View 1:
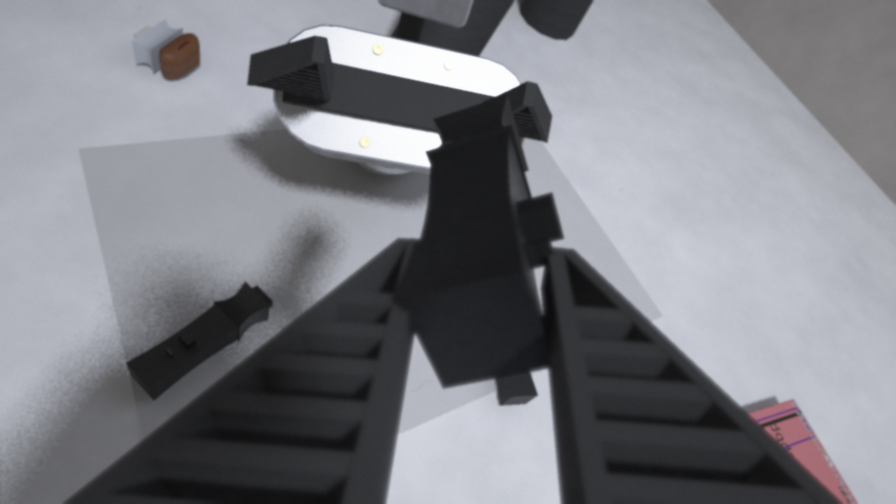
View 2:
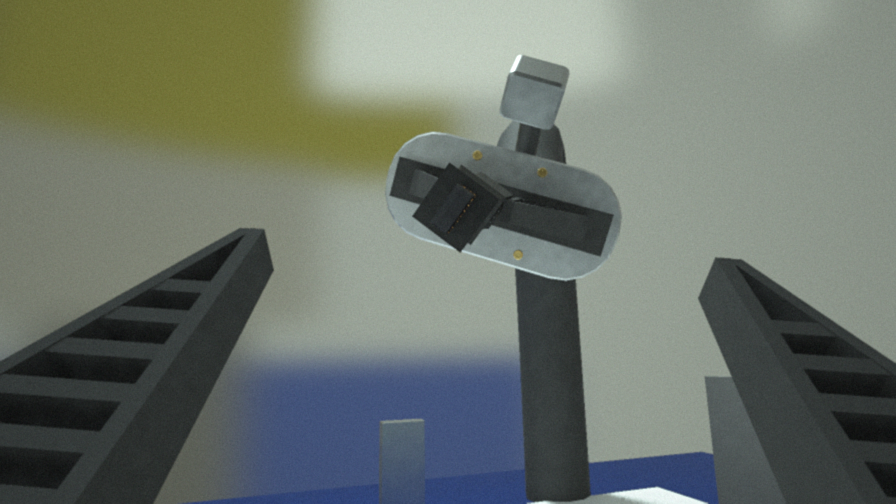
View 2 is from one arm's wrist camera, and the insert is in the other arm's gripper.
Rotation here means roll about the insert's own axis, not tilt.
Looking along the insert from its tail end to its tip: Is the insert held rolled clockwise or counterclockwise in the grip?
Counterclockwise
